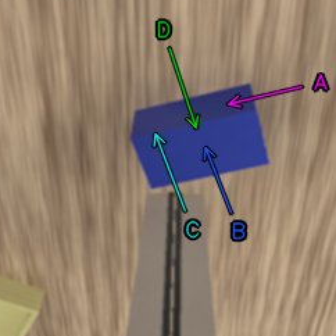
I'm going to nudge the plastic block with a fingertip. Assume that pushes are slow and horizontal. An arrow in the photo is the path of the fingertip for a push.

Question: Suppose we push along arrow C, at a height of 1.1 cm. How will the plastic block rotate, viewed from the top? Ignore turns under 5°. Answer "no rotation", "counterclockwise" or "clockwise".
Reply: clockwise
